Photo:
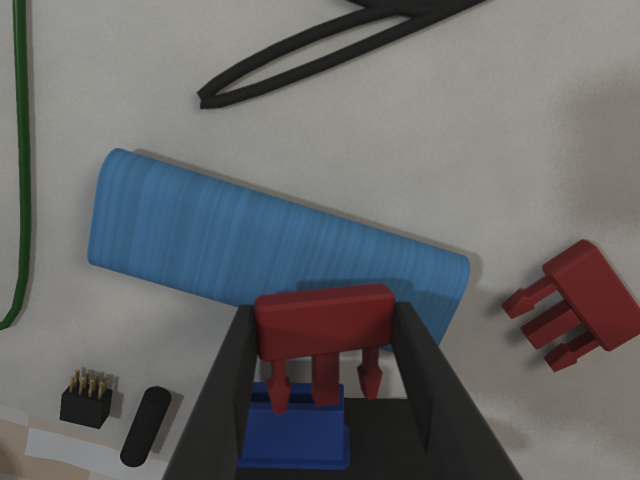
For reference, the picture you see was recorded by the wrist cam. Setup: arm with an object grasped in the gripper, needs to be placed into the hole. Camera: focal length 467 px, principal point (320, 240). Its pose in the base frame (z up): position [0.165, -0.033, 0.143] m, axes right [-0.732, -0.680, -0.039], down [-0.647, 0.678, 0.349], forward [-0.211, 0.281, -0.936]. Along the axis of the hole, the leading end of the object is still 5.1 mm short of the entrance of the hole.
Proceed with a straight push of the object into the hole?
No. Tilt the object's back end 2° nearer to the camera, pivoting on its leading end. Roll it 16° clockwise, as seen from its back end. Move the object 14.1 mm to the left and 9.3 mm further from the camera. Then slide it straight in.
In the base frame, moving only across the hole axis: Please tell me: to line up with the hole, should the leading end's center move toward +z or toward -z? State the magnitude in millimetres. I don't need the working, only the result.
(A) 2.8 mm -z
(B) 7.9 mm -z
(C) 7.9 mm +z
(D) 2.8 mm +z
B
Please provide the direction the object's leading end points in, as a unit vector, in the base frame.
[-0.68, 0.73, 0.04]
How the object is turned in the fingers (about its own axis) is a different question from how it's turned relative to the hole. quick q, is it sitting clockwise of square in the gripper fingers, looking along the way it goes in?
no
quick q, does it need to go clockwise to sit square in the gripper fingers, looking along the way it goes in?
yes
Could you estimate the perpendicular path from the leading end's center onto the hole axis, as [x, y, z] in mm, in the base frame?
[10.9, 10.2, -7.9]
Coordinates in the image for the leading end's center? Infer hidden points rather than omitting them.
(324, 400)
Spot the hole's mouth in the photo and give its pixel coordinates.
(277, 395)
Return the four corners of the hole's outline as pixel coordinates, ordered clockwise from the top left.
(225, 387), (332, 389), (332, 403), (220, 401)
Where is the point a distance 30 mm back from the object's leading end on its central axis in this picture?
(325, 305)
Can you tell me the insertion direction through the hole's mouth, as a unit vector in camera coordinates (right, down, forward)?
[0.01, 0.94, 0.35]
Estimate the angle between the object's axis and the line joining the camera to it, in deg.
53°
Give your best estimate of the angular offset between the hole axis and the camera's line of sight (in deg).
51°
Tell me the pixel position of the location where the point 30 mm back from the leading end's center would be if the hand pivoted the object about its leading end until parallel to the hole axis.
(324, 307)
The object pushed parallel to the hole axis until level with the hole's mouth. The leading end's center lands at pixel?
(324, 414)
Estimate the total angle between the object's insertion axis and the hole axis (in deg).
2°
